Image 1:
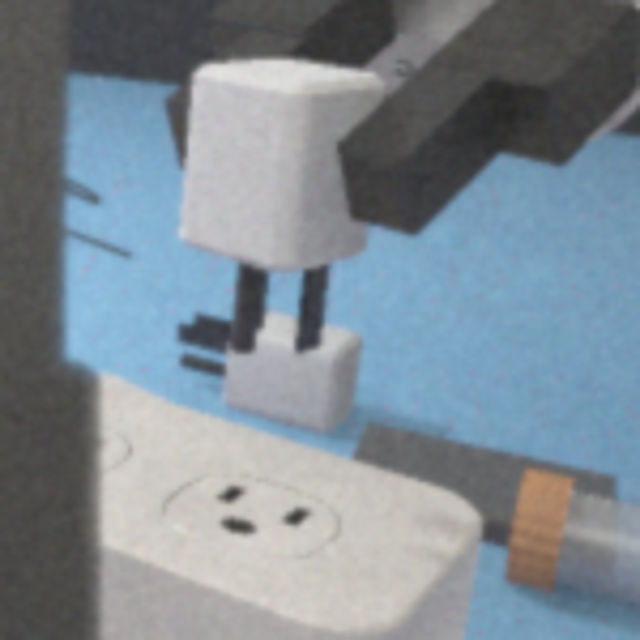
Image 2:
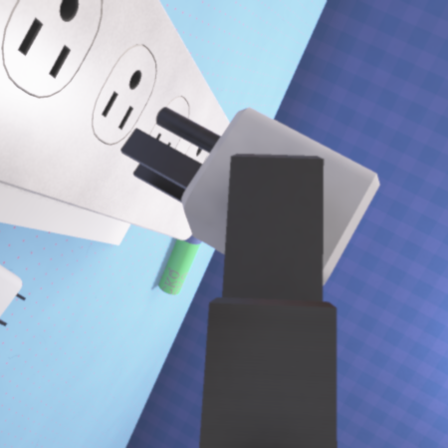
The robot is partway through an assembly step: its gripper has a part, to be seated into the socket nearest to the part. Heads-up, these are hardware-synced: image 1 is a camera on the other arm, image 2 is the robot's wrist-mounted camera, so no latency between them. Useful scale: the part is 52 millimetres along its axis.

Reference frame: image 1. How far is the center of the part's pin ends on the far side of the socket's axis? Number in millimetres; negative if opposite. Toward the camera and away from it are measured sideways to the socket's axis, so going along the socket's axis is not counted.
12

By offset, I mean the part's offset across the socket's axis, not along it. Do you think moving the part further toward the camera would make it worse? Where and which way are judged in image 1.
No

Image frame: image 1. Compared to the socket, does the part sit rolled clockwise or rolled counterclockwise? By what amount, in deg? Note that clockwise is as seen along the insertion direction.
13.4 deg clockwise

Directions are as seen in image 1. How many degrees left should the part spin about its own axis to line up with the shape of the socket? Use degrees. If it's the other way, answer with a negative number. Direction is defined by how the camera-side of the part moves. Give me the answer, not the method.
-13.4

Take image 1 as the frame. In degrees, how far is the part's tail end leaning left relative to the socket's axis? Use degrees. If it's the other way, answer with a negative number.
1.2

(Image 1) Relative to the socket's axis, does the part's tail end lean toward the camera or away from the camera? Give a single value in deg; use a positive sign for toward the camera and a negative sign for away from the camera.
-1.3

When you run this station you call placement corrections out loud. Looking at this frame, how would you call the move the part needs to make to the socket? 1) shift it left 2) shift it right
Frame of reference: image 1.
2

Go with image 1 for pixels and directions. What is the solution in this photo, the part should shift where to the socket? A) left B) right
B
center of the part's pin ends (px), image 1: (261, 345)
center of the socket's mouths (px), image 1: (252, 514)
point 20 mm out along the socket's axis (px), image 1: (265, 412)
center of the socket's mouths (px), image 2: (56, 30)
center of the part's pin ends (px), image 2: (146, 134)
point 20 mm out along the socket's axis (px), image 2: (130, 67)
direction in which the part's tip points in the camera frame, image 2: [-0.86, -0.49, 0.13]
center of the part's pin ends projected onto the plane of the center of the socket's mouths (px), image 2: (48, 83)
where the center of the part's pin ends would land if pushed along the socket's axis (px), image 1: (244, 484)
